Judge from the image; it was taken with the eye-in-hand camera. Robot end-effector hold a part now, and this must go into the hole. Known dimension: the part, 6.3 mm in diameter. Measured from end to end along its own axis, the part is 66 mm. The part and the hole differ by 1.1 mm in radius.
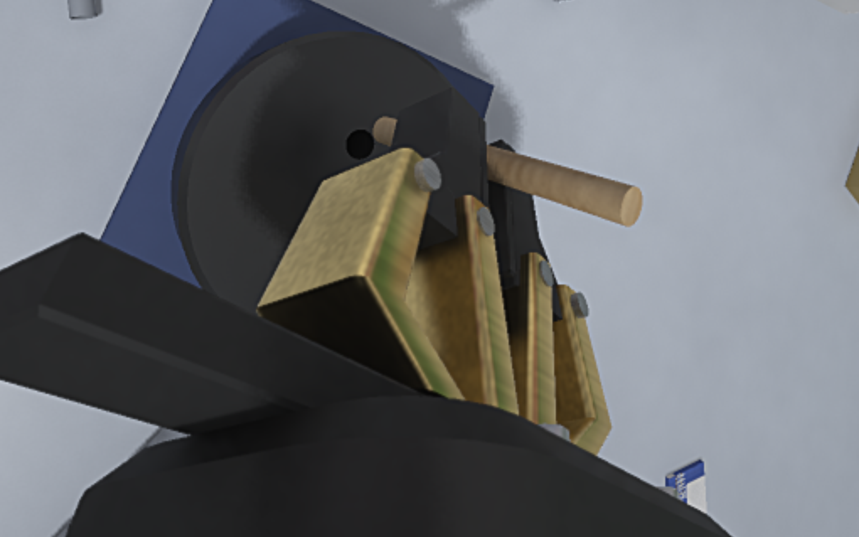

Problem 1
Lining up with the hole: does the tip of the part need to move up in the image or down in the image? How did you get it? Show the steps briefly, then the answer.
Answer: Leading end at [384, 129], hole at [360, 144]
Gap along the axis ≈ 27.4 mm
Pushed straight in, it lands at [346, 126]
Its miss has a component of 15.8 px up in the image
Scale that way ≈ 3.6 px/mm
Offset = 15.8 / 3.6 = 4.4 mm
Answer: down

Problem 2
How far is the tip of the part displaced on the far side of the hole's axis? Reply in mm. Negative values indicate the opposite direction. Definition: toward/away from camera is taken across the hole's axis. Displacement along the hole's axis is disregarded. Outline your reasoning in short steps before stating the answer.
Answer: Leading end at [384, 129], hole at [360, 144]
Gap along the axis ≈ 27.4 mm
Pushed straight in, it lands at [346, 126]
Its miss has a component of 16.0 px toward the camera
Scale that way ≈ 3.39 px/mm
Offset = 16.0 / 3.39 = 4.7 mm
Answer: -4.7

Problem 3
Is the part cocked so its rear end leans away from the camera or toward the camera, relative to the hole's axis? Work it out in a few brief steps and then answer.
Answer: Leading end at [384, 129]
50 mm back along its center line: [548, 180]
If it were straight, that would be at [500, 139]
The difference has a component of 59.1 px away from the camera
At about 4.77 px/mm, that's 59.1 / 4.77 = 12.4 mm
Its rear end leans asin(12.4 / 50) = 14° that way, so its leading end points toward the camera
Answer: away

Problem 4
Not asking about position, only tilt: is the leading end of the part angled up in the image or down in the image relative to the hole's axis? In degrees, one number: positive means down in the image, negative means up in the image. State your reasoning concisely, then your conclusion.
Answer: Leading end at [384, 129]
50 mm back along its center line: [548, 180]
If it were straight, that would be at [500, 139]
The difference has a component of 35.6 px down in the image
At about 5.97 px/mm, that's 35.6 / 5.97 = 6.0 mm
Its rear end leans asin(6.0 / 50) = 7° that way, so its leading end points up in the image
Answer: -7

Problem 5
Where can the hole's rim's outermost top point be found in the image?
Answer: [362, 129]

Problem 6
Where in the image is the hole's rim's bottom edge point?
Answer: [358, 159]

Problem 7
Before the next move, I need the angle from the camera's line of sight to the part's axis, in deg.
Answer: 37
